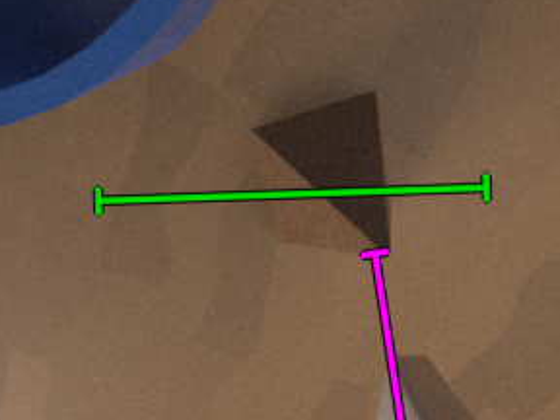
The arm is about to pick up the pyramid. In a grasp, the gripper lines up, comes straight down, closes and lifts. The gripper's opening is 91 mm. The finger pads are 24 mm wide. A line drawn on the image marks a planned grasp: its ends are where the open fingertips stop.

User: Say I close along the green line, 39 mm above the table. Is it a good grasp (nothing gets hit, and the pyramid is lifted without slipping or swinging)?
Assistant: Yes
